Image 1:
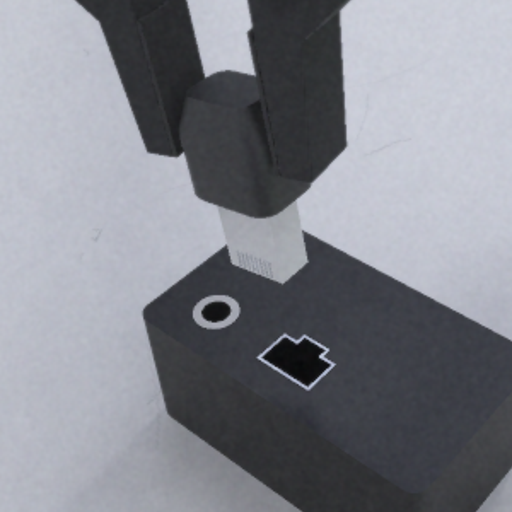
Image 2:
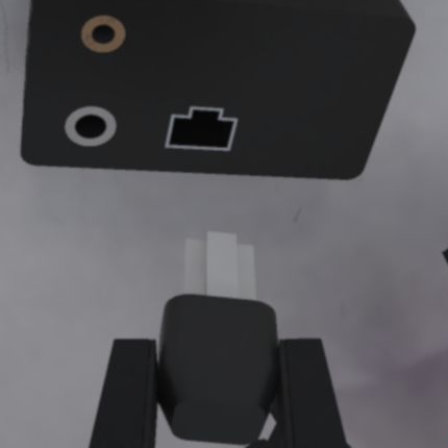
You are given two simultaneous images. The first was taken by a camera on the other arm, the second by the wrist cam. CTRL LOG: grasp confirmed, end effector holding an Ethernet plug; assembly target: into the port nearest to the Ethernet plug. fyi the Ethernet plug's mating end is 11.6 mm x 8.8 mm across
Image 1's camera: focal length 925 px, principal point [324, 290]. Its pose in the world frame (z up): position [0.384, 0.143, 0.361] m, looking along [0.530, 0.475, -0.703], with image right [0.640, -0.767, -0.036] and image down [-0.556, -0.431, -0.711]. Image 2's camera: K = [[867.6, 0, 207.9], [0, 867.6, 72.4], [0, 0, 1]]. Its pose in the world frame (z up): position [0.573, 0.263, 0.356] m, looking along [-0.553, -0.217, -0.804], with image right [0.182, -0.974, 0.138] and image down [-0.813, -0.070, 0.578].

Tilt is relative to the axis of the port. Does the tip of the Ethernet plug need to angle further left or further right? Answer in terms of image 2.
Further left

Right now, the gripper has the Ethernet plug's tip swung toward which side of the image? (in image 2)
Right

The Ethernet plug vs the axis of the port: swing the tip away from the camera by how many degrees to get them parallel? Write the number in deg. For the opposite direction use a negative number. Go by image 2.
-4

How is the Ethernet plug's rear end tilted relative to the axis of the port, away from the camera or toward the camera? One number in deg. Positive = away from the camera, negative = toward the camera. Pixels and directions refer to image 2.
-4

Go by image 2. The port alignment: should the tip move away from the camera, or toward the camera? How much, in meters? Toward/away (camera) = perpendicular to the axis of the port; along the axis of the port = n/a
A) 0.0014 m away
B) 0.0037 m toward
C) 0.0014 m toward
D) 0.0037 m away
B

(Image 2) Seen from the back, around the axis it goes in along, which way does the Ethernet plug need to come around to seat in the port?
Clockwise
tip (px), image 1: [269, 264]
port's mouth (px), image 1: [296, 361]
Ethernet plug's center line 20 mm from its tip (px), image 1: [247, 163]
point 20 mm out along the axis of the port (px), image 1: [289, 287]
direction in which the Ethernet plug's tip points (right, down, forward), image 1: [0.14, 0.78, 0.62]
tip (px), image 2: [217, 254]
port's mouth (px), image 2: [201, 132]
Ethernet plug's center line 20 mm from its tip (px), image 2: [217, 348]
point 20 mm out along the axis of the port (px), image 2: [215, 203]
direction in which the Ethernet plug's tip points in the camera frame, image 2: [0.00, -0.55, 0.84]
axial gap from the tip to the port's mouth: 0.0286 m
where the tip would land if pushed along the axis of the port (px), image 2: [196, 148]
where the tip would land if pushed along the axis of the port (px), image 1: [281, 372]
